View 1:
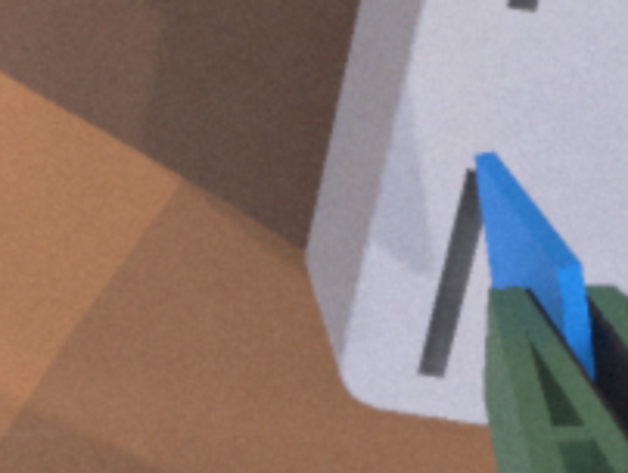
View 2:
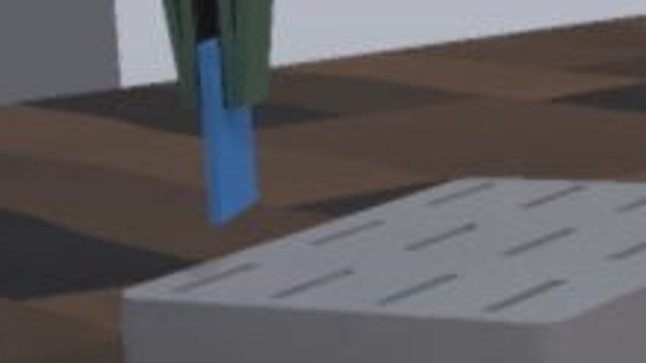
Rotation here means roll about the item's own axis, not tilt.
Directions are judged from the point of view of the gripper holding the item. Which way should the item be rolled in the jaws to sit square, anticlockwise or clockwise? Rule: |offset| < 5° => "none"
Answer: clockwise

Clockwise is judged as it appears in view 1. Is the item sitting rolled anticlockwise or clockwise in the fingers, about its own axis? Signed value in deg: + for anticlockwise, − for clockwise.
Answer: +10

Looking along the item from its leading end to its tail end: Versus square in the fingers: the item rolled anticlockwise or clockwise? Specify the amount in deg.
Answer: 10° clockwise
